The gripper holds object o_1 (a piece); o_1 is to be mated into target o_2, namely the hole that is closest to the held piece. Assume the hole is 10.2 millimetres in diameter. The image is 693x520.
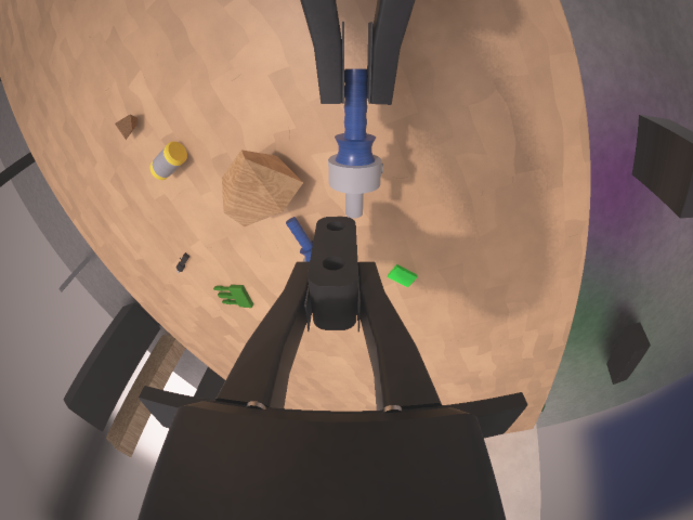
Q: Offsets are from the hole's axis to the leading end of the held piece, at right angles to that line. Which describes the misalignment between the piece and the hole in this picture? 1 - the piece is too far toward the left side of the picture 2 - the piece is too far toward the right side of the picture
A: 2
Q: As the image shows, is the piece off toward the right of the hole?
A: Yes
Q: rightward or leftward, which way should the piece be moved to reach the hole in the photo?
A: leftward
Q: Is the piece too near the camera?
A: No
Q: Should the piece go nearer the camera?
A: Yes
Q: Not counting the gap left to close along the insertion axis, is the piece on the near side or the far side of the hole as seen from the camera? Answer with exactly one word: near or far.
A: far
